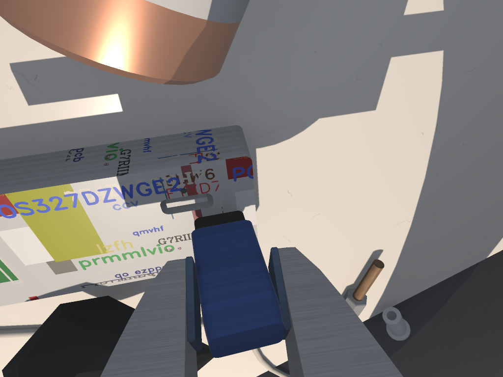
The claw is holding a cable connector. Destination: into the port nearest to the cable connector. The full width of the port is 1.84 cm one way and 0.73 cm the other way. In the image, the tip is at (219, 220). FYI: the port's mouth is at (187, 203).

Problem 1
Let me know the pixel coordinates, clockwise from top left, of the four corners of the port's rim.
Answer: (158, 200), (211, 192), (214, 206), (163, 215)
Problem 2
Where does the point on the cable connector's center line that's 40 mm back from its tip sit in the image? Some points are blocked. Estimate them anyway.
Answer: (241, 316)
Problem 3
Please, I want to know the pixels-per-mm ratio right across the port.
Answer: 2.9
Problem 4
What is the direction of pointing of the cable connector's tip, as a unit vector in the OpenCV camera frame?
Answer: [-0.23, -0.60, 0.77]
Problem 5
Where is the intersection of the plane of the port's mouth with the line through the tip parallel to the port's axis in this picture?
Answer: (218, 214)
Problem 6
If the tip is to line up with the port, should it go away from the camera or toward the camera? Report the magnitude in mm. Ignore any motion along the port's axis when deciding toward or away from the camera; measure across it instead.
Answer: toward, 6.9 mm
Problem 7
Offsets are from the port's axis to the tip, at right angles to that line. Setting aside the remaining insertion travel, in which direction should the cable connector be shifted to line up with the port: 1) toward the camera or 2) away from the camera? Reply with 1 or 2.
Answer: 1
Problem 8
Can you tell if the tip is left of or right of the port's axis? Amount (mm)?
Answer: right, 10.6 mm
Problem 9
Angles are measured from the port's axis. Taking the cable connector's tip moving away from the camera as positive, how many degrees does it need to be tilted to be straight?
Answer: -4.3°
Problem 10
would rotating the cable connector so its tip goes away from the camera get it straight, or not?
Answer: no
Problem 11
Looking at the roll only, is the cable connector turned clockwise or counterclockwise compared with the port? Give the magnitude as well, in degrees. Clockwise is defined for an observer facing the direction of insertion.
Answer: clockwise, 2.3°
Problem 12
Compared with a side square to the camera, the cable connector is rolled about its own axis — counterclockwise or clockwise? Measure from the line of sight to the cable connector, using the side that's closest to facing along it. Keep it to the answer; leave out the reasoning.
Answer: clockwise
